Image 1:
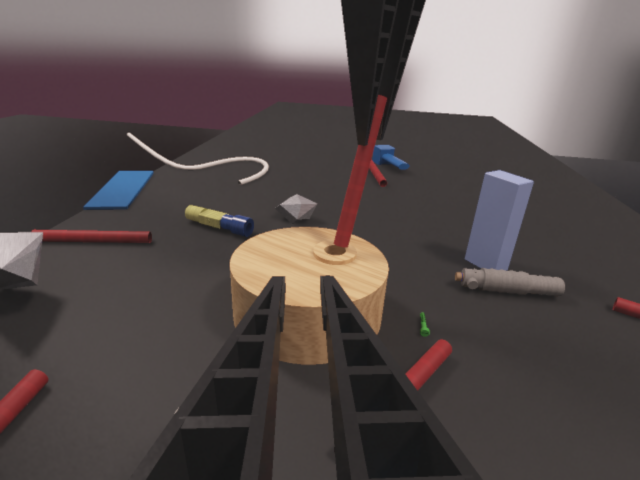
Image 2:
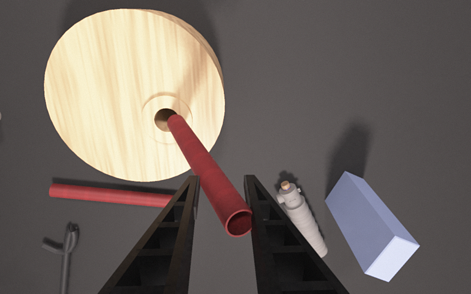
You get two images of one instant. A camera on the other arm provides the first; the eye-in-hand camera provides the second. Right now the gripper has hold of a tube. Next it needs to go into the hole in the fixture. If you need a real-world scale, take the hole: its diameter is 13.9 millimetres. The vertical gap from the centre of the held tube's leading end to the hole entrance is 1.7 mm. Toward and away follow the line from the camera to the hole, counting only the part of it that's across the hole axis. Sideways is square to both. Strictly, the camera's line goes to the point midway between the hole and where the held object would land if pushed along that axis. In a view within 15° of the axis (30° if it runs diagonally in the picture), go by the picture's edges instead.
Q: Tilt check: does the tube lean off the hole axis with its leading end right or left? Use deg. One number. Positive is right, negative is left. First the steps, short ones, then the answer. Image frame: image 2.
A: Leading end at (175, 122)
50 mm back along its center line: (201, 161)
If it were straight, that would be at (159, 163)
The difference has a component of 37.0 px right
At about 2.48 px/mm, that's 37.0 / 2.48 = 14.9 mm
Its rear end leans asin(14.9 / 50) = 17° that way, so its leading end points left
Answer: -17

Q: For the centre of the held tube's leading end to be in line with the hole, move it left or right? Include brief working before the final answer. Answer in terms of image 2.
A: Leading end at (175, 122), hole at (166, 120)
Gap along the axis ≈ 1.7 mm
Pushed straight in, it lands at (176, 121)
Its miss has a component of 9.3 px right
Scale that way ≈ 1.86 px/mm
Offset = 9.3 / 1.86 = 5.0 mm
Answer: Left
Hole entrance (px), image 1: (335, 250)
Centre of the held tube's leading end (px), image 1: (340, 245)
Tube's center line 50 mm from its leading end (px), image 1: (360, 167)
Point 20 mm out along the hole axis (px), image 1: (337, 221)
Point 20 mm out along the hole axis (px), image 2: (160, 133)
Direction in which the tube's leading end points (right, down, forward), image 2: [-0.37, -0.39, 0.85]
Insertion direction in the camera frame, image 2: [-0.04, -0.40, 0.92]
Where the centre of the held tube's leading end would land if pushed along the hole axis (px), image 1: (340, 247)
